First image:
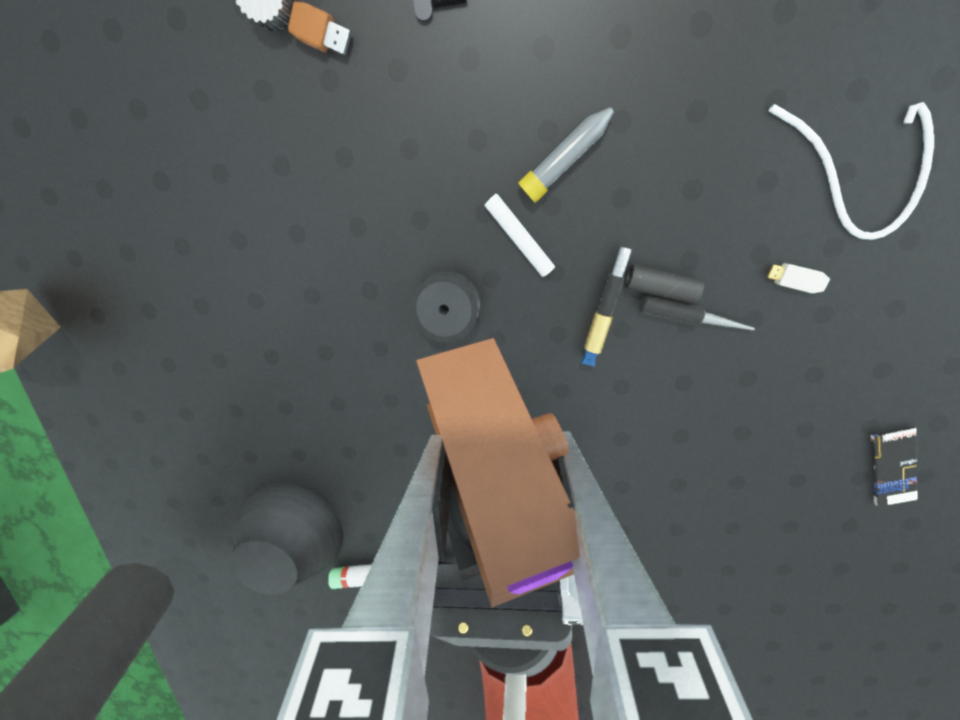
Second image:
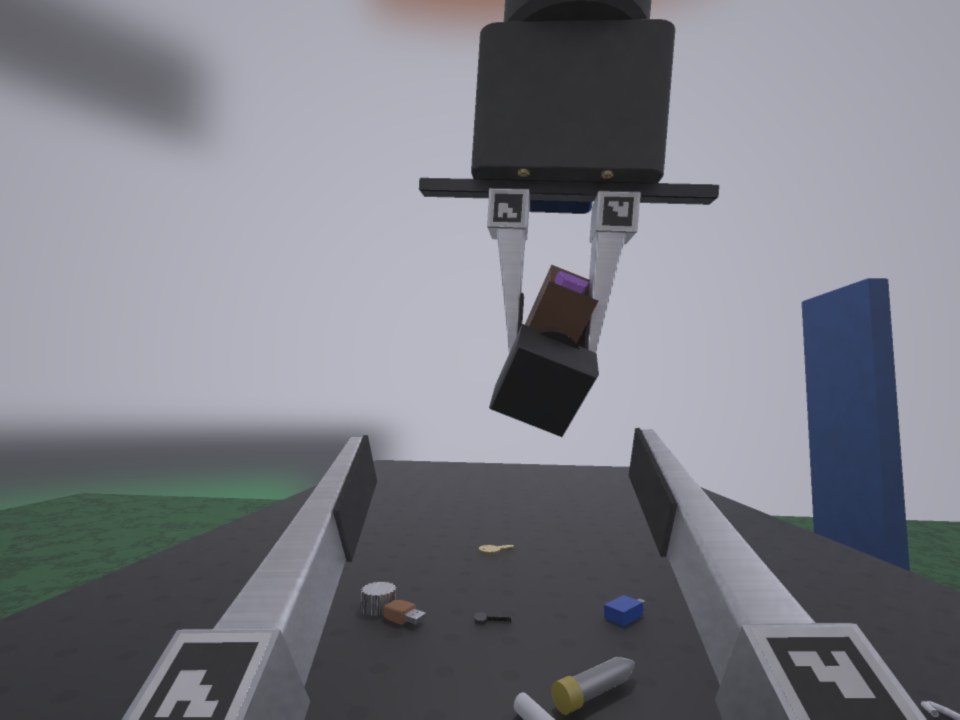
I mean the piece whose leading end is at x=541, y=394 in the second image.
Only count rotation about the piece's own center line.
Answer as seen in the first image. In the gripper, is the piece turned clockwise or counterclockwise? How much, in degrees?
Counterclockwise, 19 degrees
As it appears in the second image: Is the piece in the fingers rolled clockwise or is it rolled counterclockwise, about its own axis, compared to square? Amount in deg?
Clockwise, 19 degrees
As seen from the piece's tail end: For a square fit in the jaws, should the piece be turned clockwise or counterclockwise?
Clockwise
